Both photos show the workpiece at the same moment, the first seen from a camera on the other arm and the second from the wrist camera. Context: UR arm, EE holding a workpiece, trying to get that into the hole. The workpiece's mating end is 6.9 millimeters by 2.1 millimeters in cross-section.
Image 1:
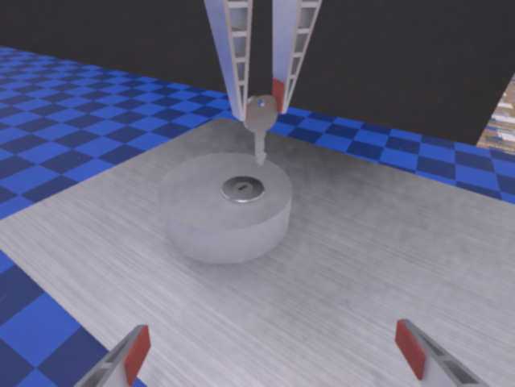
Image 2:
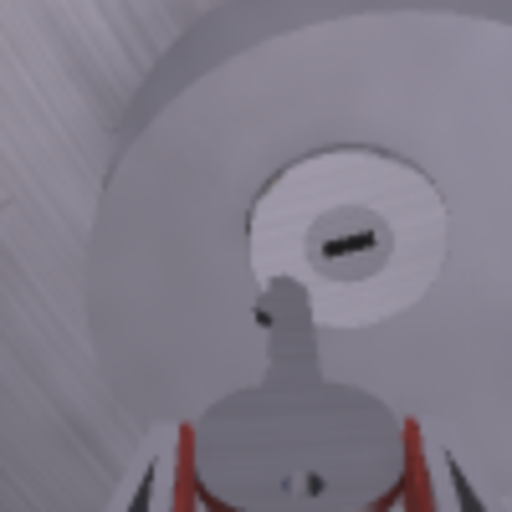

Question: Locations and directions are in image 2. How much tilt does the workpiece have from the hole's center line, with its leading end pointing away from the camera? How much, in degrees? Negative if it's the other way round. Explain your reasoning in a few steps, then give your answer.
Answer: If it were straight, the workpiece would be seen about 32° from end-on
It's seen about 33° from end-on
Its rear end leans 33 - 32 = 1° further from the camera, so its leading end points nearer to the camera
Answer: -1

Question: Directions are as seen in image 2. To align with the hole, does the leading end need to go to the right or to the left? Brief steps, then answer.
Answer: Leading end at (278, 282), hole at (348, 244)
Gap along the axis ≈ 18.2 mm
Pushed straight in, it lands at (275, 214)
Its miss has a component of 69.9 px to the left
Scale that way ≈ 7.11 px/mm
Offset = 69.9 / 7.11 = 9.8 mm
Answer: right

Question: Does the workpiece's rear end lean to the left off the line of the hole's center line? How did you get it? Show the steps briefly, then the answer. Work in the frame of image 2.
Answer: Leading end at (278, 282)
30 mm back along its center line: (296, 434)
If it were straight, that would be at (283, 431)
The difference has a component of 12.4 px to the right
At about 9.72 px/mm, that's 12.4 / 9.72 = 1.3 mm
Its rear end leans asin(1.3 / 30) = 2° that way, so its leading end points to the left
Answer: no

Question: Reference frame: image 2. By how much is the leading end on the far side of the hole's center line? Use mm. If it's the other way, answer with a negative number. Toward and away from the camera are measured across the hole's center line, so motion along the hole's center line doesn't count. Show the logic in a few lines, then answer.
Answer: Image 2: leading end at (278, 282), hole at (348, 244)
Image 1: leading end at (261, 164), hole at (243, 187)
Let g be the gap along the axis, d the offset away from image 2's camera, and s the offset to the right in image 2
s ≈ -9.8 mm
In image 2 it looks 3.4 mm out along the axis: 0.5 g + 0.86 d + 0.05 s = 3.4
In image 1 it looks 14.7 mm out along the axis: 0.82 g + 0.5 d - 0.3 s = 14.7
Solving: g = 17.9 mm, d = -5.9 mm
Answer: -5.9
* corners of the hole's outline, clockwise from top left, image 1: (237, 188), (245, 184), (248, 186), (240, 190)
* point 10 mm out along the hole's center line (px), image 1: (242, 175)
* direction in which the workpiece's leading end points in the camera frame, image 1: [0.01, 0.79, 0.61]
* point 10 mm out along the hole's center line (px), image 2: (354, 281)
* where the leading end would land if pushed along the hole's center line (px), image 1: (260, 187)
